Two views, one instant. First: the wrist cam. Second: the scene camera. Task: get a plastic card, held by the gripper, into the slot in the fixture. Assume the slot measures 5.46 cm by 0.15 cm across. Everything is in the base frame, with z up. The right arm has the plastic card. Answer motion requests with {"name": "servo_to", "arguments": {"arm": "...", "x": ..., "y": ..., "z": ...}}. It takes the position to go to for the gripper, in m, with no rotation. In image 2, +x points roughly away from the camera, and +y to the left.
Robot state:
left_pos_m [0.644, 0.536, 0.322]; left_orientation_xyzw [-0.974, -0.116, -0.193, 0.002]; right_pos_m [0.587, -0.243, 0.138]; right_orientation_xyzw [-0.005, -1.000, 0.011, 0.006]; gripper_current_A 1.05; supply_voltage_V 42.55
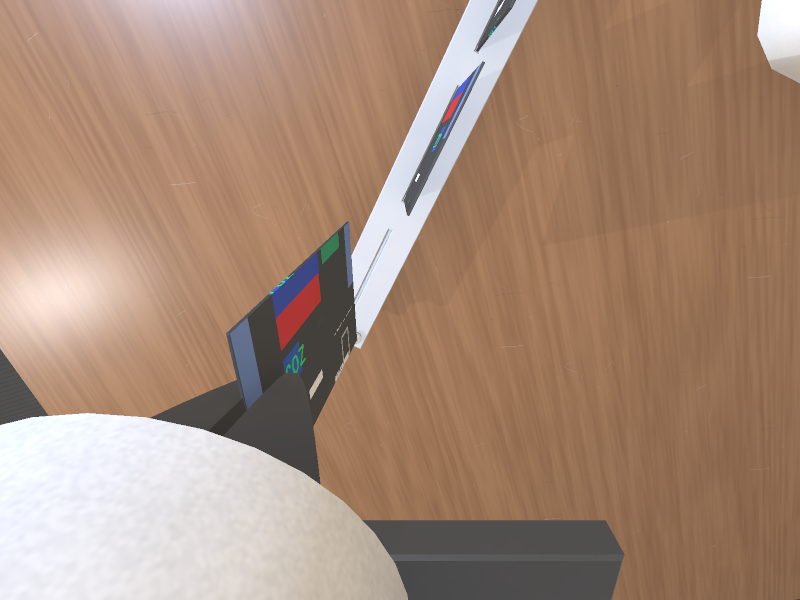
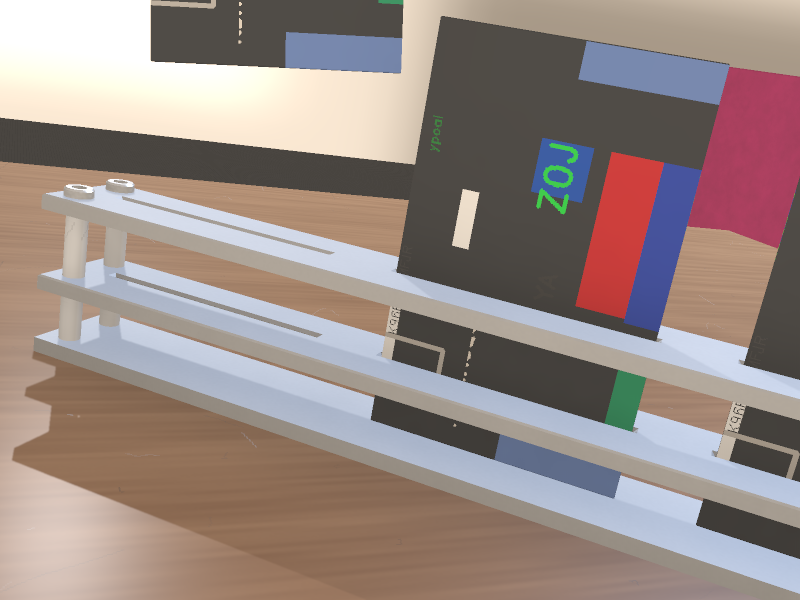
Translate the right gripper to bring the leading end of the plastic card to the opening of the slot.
{"name": "servo_to", "arguments": {"arm": "right", "x": 0.584, "y": -0.235, "z": 0.102}}
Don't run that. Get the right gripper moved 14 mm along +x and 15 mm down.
{"name": "servo_to", "arguments": {"arm": "right", "x": 0.601, "y": -0.243, "z": 0.123}}
